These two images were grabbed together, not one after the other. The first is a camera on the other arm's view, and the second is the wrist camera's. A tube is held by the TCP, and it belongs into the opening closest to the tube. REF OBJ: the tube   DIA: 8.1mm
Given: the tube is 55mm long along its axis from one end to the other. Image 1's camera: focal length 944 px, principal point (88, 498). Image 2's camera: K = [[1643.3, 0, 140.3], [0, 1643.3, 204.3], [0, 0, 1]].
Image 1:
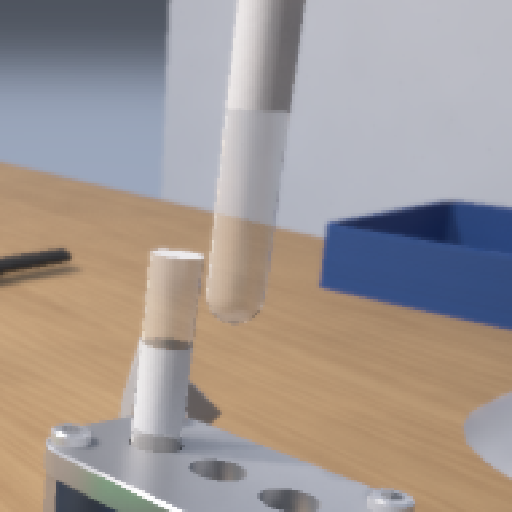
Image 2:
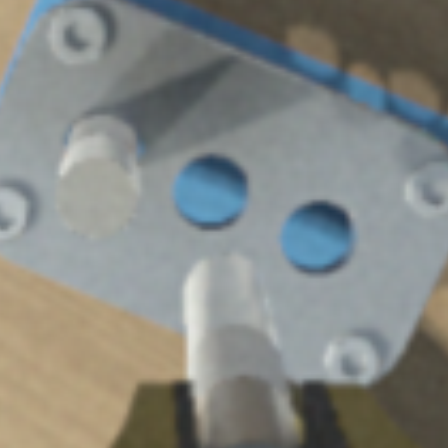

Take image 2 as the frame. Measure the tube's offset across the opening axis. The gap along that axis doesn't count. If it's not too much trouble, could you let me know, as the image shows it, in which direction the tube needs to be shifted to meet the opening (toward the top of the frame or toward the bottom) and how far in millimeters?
Toward the top of the frame, 4.8 mm
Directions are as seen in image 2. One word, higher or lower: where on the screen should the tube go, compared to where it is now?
higher
